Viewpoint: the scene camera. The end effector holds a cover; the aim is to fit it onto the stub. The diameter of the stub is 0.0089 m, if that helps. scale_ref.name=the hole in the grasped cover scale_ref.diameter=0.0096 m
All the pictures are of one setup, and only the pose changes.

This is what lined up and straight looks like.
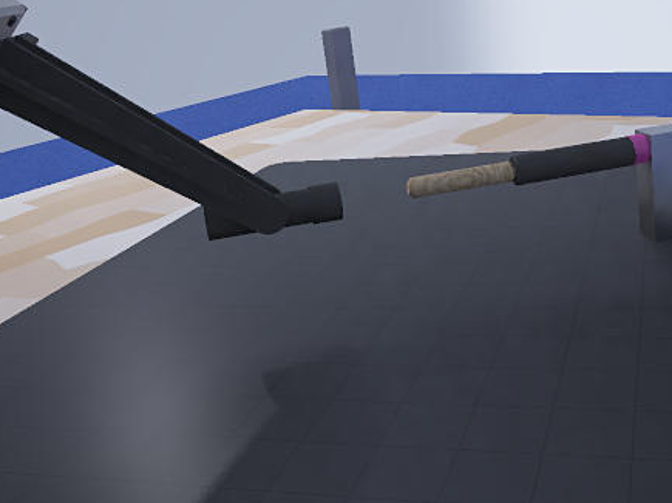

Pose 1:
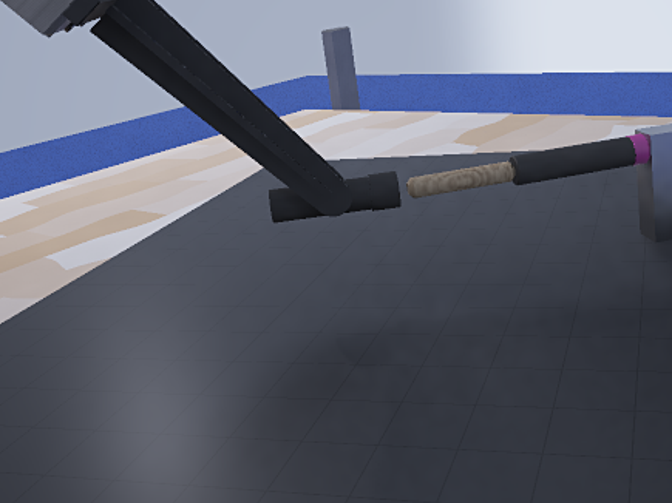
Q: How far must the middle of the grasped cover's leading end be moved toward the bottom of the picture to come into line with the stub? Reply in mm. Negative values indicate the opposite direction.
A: 0.6
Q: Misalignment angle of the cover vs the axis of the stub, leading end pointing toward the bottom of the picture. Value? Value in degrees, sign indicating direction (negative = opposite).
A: 1.8

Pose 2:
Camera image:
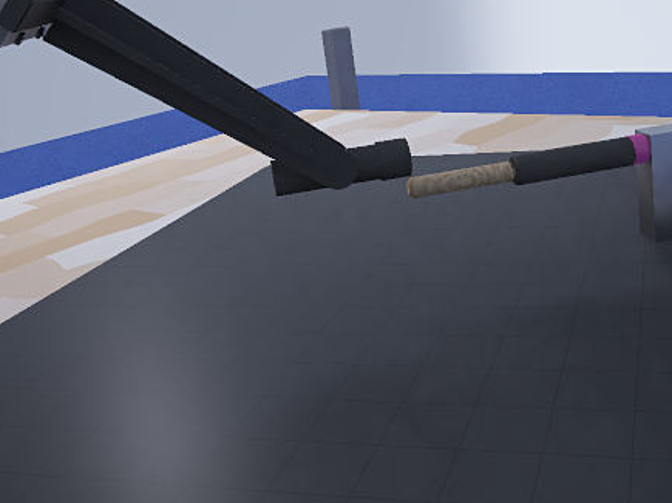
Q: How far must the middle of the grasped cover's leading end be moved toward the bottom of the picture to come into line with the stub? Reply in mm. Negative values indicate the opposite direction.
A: 13.1
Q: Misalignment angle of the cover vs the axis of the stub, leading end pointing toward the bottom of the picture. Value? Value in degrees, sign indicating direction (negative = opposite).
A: 0.0

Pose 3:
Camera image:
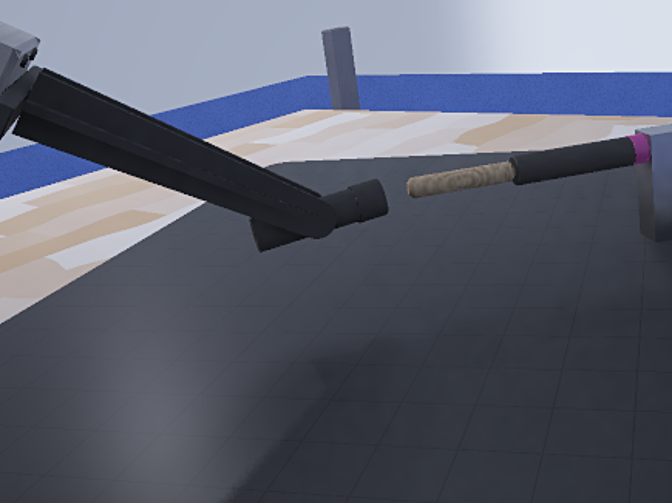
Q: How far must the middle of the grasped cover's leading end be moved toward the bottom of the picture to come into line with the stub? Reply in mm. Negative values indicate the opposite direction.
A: -1.3
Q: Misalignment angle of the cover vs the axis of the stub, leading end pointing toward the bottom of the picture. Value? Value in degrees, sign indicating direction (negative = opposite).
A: -7.3

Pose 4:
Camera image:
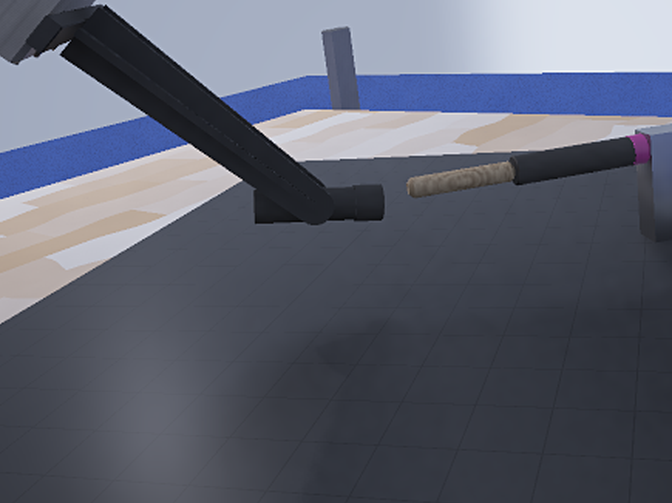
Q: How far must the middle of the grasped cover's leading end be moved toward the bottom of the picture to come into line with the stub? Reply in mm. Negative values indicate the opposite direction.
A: -3.7
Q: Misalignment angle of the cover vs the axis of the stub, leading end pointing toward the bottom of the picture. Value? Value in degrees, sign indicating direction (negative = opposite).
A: 7.5
